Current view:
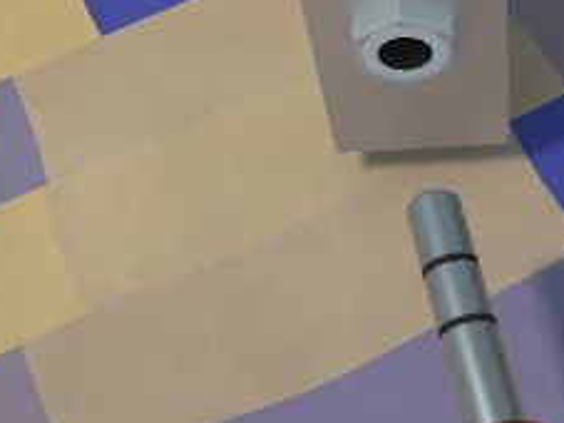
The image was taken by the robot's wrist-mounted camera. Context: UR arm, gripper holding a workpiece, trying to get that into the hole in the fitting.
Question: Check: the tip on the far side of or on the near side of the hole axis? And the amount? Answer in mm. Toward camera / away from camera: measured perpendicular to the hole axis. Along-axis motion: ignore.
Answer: 2.8 mm to the far side
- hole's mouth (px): (405, 53)
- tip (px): (431, 199)
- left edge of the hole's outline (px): (377, 54)
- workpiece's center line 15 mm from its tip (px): (463, 314)
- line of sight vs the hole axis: 53°
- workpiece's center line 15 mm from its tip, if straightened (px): (437, 318)
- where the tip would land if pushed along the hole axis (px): (425, 66)
